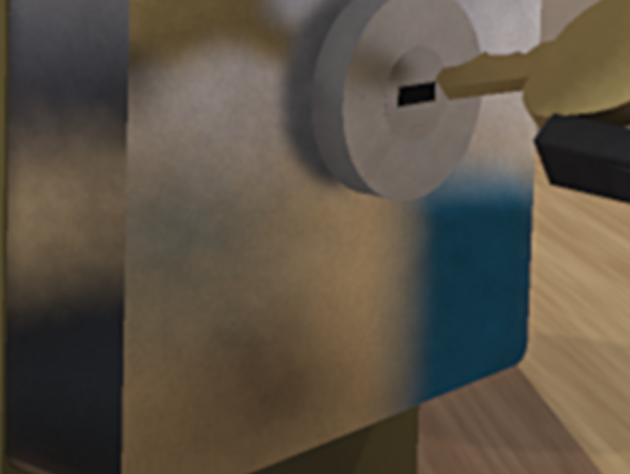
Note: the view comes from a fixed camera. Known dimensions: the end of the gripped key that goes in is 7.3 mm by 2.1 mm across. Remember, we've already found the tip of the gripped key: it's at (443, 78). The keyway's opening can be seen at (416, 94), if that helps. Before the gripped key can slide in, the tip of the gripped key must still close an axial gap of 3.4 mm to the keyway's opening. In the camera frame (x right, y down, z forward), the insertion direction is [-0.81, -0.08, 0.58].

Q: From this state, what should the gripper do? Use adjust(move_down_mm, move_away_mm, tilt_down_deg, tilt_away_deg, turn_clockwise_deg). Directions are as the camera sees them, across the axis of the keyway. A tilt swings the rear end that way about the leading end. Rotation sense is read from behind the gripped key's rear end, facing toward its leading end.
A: adjust(2.6, -0.9, 11, 8, 36)
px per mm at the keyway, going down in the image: 7.3
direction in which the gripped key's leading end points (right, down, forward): [-0.74, 0.14, 0.66]
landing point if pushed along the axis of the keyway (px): (424, 75)
